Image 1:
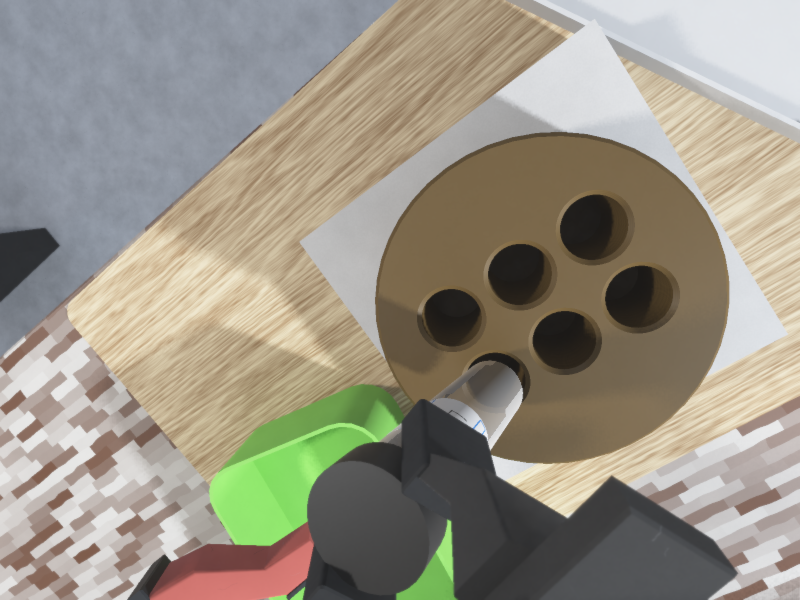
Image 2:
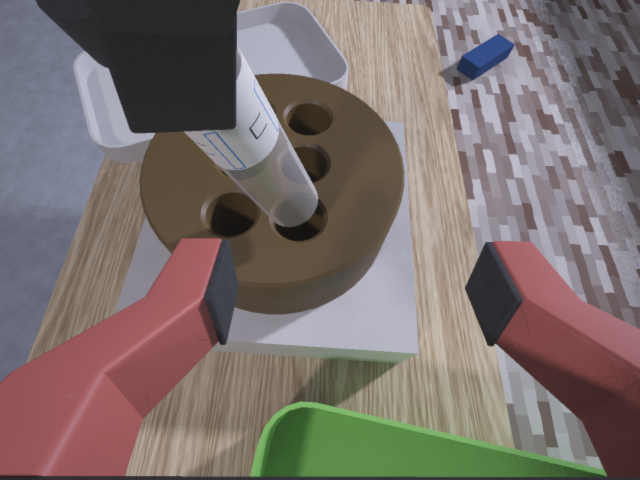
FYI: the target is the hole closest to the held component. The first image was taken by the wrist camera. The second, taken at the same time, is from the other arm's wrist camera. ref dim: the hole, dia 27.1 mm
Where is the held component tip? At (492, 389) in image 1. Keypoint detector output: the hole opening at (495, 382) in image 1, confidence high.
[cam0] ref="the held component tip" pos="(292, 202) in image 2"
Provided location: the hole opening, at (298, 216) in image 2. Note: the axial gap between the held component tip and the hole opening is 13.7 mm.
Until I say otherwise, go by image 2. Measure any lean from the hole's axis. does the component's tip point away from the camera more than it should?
yes
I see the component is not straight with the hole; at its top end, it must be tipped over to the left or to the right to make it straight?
It must be tipped to the right.
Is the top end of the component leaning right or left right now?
Left
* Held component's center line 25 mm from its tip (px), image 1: (476, 407)
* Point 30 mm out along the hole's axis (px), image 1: (497, 411)
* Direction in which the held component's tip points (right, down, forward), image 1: [0.42, -0.11, 0.90]
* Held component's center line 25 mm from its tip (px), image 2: (274, 179)
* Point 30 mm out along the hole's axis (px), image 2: (297, 183)
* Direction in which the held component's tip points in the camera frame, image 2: [0.22, 0.30, 0.93]
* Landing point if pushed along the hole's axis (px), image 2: (293, 216)
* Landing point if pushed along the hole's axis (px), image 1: (491, 377)
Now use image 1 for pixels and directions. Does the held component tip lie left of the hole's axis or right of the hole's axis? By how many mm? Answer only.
1.5 mm left
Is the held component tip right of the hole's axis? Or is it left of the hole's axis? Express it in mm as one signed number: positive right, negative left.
-1.5
